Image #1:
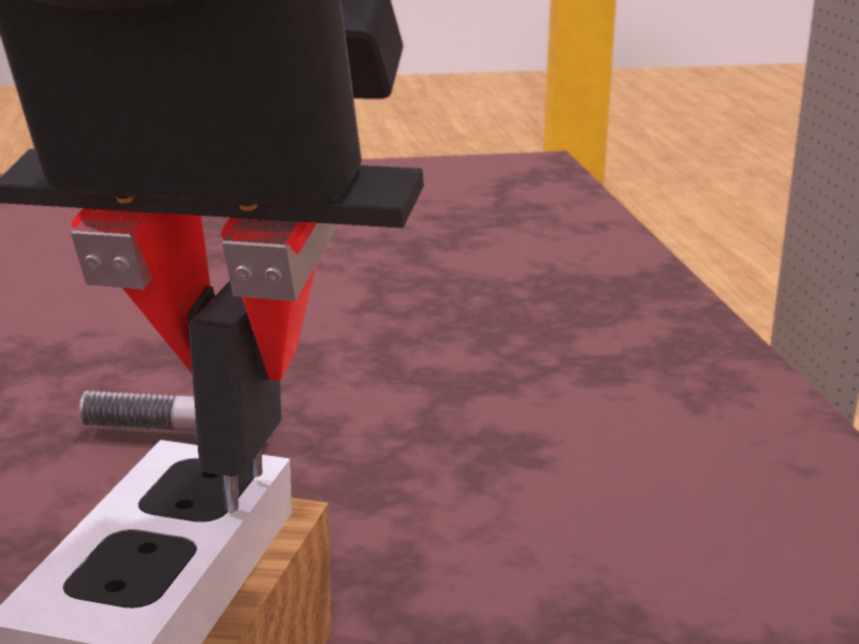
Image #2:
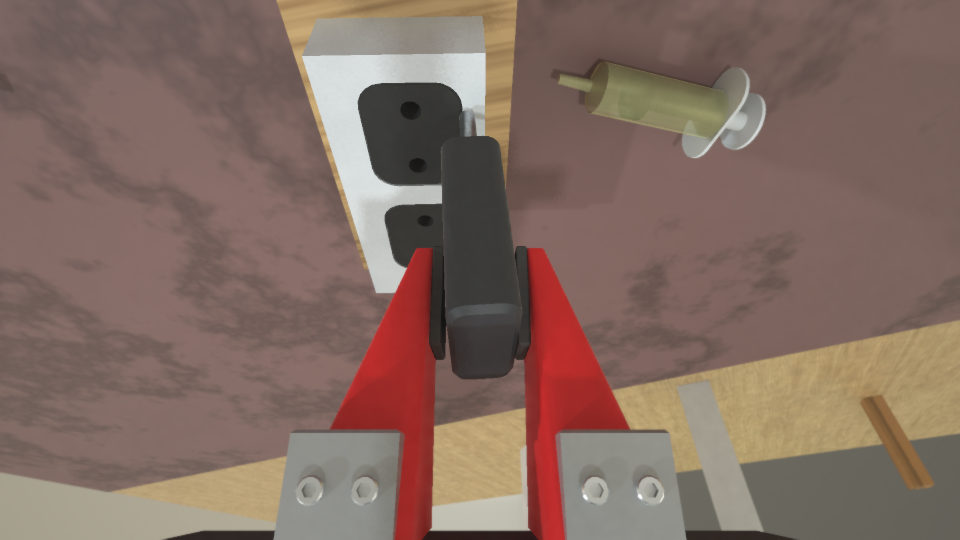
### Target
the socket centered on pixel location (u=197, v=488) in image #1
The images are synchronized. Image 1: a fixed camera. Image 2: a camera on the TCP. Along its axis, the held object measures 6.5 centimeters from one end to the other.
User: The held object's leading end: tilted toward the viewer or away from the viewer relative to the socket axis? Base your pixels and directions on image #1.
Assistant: away
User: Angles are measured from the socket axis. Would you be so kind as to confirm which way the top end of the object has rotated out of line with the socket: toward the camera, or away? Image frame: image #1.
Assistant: Toward
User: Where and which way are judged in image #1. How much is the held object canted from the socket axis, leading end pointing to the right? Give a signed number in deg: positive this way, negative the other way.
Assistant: 0
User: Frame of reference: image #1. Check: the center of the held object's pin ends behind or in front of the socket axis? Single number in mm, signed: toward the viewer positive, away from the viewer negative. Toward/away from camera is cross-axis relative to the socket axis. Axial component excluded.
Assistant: 6.9
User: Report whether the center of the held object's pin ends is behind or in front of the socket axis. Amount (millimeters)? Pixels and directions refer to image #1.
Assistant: 6.9 mm in front
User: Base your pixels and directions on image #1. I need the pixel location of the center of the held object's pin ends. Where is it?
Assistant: [244, 491]
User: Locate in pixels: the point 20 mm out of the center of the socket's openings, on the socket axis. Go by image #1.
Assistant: [193, 431]
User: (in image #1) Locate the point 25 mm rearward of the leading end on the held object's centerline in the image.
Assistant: [240, 421]
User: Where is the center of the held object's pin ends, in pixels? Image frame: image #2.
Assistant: [467, 143]
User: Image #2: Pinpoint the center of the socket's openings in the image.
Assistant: [414, 139]
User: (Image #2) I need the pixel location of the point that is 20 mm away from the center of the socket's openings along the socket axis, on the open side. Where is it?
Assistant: [410, 186]
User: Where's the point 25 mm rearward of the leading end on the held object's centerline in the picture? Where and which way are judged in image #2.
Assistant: [472, 208]
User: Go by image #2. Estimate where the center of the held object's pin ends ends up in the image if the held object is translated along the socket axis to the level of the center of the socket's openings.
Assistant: [467, 139]
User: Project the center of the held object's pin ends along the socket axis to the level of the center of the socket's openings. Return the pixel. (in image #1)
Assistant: [244, 496]
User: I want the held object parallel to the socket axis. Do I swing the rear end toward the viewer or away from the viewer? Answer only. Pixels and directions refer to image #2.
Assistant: toward
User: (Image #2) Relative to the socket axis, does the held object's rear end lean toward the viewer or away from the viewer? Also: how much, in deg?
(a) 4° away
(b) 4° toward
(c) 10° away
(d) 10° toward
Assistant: a
